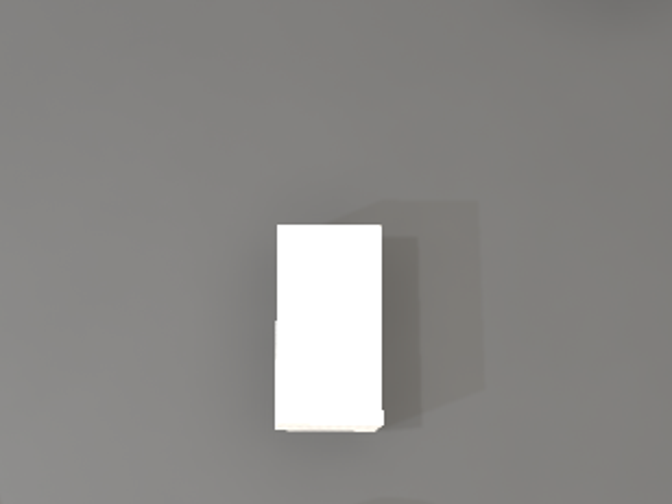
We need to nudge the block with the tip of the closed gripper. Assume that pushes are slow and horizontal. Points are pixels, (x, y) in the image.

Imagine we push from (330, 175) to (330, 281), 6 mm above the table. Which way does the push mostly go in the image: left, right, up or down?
down

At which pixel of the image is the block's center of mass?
(327, 329)

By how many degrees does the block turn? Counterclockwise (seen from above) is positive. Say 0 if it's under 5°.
0
